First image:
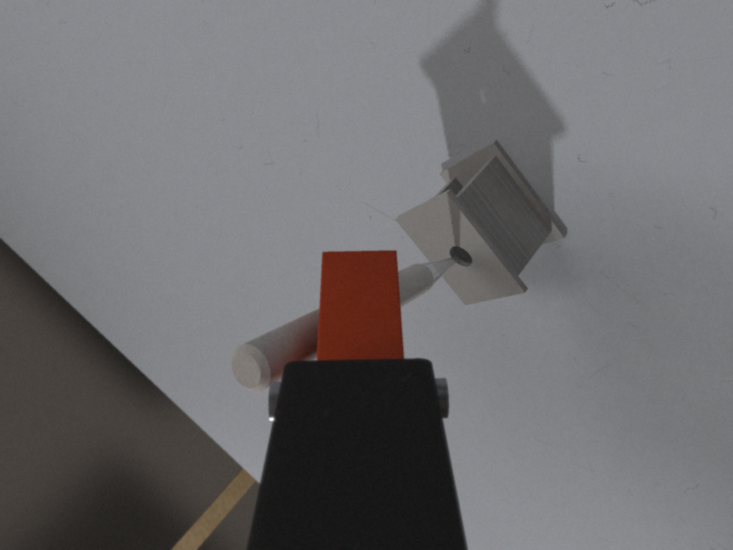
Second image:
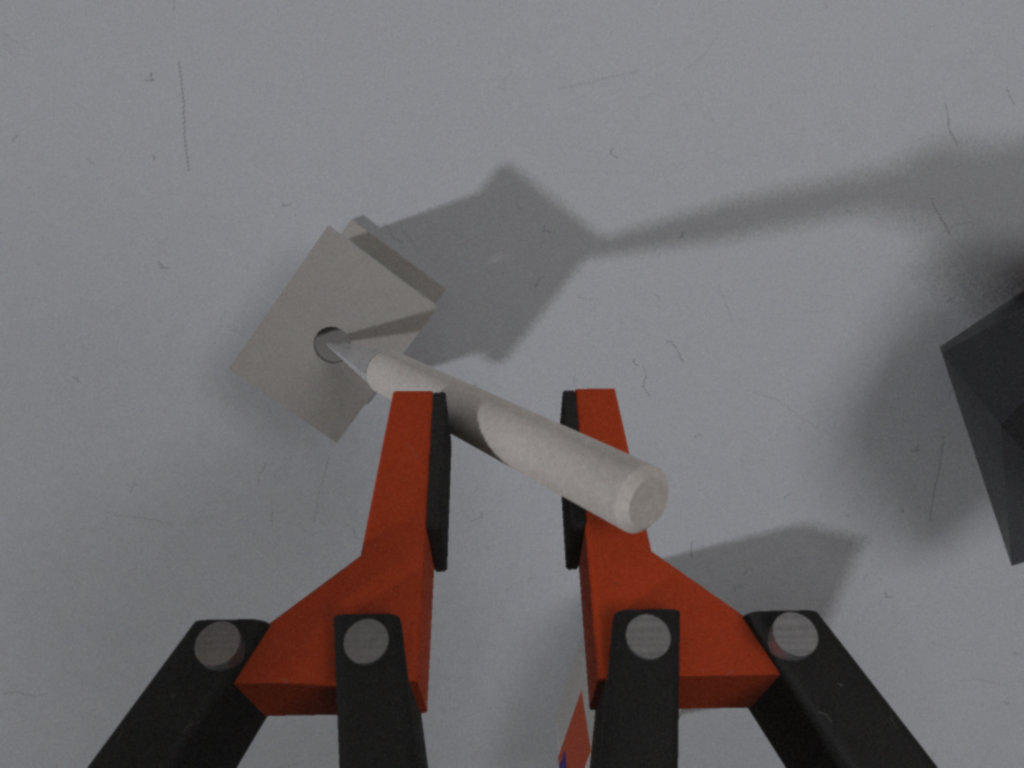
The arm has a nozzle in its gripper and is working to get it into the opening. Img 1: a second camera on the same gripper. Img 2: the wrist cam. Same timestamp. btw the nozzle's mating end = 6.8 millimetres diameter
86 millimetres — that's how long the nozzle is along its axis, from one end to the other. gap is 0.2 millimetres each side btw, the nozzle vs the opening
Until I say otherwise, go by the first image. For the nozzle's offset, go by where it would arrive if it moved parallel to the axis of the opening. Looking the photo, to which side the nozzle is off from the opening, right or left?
Left
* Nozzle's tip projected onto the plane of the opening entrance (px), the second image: [332, 342]
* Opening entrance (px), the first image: [460, 256]
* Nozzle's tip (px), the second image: [330, 343]
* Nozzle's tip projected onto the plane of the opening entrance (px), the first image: [458, 255]
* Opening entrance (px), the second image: [332, 345]
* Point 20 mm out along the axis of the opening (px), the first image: [420, 304]
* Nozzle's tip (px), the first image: [455, 259]
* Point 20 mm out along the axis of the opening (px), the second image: [307, 370]
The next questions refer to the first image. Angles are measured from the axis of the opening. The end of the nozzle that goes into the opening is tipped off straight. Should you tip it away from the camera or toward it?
toward
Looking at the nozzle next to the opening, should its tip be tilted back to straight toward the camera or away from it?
Its tip should be tilted back toward the camera.
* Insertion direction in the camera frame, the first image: [0.61, -0.64, 0.47]
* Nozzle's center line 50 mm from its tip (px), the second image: [465, 411]
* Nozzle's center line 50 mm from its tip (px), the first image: [367, 306]
